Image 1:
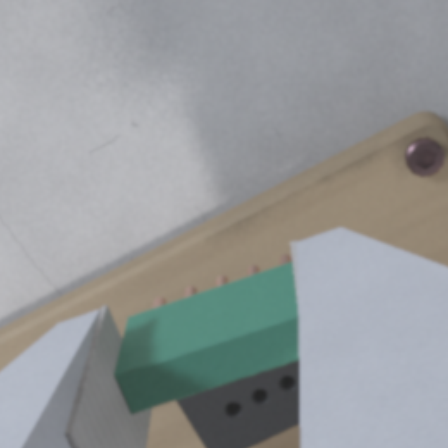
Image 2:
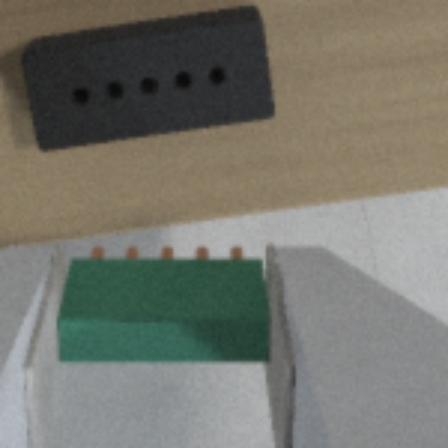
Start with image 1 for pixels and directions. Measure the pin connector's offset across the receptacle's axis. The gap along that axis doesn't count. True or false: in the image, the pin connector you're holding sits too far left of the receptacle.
True
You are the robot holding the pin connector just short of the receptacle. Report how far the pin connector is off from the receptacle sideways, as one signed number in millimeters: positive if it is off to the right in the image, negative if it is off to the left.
-10.1 mm
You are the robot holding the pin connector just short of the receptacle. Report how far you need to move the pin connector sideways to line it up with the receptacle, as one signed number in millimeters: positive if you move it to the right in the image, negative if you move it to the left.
+10.1 mm
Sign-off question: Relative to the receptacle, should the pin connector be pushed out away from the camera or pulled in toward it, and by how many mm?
Out away from the camera, 21.1 mm
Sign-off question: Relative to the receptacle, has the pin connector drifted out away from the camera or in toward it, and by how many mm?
In toward the camera, 21.1 mm
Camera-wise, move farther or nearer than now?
Farther
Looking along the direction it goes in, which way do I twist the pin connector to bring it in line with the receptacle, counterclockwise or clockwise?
Twist it 8° counterclockwise.
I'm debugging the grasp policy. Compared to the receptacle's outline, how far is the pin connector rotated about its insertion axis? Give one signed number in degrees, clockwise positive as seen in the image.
8°
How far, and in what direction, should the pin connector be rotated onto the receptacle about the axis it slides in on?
8 degrees counterclockwise
